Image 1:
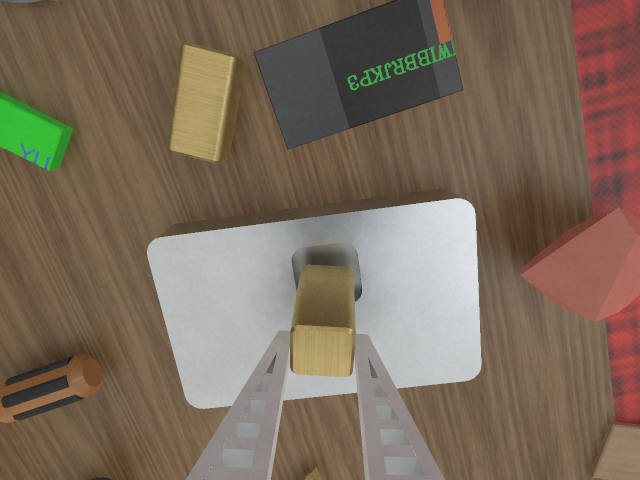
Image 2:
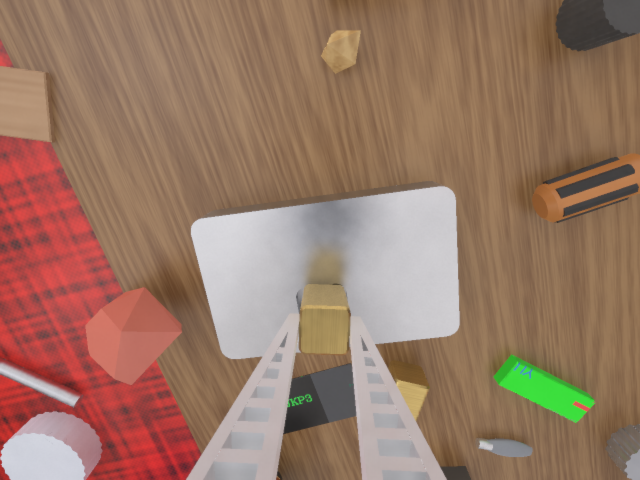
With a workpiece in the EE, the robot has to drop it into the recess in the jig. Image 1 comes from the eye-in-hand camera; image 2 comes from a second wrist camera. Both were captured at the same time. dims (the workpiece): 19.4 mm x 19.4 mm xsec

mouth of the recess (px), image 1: (327, 276)
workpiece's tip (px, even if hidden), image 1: (326, 286)
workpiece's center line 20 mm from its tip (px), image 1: (324, 320)
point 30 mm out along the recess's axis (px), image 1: (326, 312)
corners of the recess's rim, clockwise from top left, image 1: (289, 249), (356, 240), (363, 302), (299, 309)
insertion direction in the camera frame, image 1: [0.02, -0.30, 0.96]
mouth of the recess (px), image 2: (323, 308)
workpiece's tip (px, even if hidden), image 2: (323, 303)
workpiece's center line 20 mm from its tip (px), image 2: (324, 317)
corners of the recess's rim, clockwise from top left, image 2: (294, 288), (345, 282), (351, 327), (302, 333)
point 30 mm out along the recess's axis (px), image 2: (321, 343)
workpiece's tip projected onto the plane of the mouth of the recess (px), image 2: (323, 301)
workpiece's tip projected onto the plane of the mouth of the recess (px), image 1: (326, 284)
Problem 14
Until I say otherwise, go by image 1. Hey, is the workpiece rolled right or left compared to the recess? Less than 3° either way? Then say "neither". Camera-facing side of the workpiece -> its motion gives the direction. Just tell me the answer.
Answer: right
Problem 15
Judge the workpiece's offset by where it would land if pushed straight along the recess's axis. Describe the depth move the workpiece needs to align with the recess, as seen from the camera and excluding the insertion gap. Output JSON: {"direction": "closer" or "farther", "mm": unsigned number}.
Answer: {"direction": "closer", "mm": 3}
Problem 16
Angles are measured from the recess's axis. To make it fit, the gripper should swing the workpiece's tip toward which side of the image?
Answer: Left
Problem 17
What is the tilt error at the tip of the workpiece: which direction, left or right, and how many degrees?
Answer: Right, 2°
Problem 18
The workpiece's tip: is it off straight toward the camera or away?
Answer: Toward, by 10°.
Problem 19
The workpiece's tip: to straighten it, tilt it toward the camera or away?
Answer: Away, by 10°.
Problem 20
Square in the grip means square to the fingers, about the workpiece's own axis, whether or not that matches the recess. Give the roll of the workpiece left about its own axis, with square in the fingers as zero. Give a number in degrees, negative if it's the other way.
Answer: 0
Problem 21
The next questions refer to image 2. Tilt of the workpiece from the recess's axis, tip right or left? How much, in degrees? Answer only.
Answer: left, 1°
